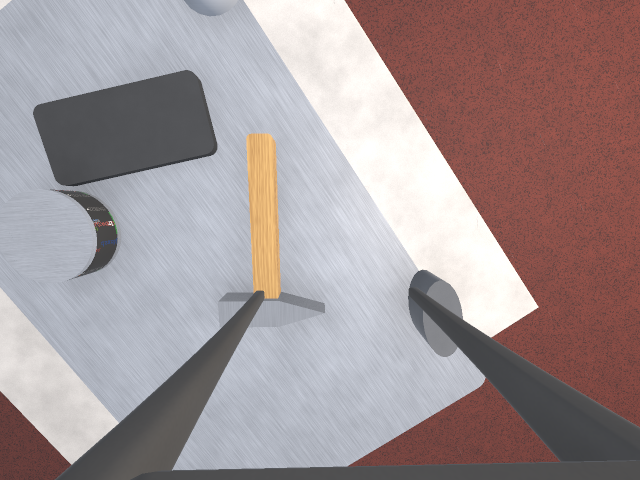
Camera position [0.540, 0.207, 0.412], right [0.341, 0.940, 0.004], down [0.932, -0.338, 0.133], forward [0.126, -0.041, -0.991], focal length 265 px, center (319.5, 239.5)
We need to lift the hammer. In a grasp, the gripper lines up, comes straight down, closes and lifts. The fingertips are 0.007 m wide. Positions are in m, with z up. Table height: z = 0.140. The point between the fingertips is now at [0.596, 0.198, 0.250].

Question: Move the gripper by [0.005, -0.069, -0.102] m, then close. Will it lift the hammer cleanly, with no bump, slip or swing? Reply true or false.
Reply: true

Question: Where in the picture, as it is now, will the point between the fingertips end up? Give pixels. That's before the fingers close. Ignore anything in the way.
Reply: [267, 287]

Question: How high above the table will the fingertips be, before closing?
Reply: 0.008 m

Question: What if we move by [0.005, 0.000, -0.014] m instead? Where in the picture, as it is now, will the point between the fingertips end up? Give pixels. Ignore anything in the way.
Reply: [337, 292]

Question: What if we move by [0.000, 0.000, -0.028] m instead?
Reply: [334, 280]

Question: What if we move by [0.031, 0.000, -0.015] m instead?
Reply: [349, 326]

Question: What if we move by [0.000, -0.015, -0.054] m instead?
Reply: [315, 277]

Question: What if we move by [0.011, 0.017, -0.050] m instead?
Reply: [356, 278]

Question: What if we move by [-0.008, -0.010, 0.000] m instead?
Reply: [316, 287]

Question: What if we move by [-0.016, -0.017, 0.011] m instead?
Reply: [301, 283]
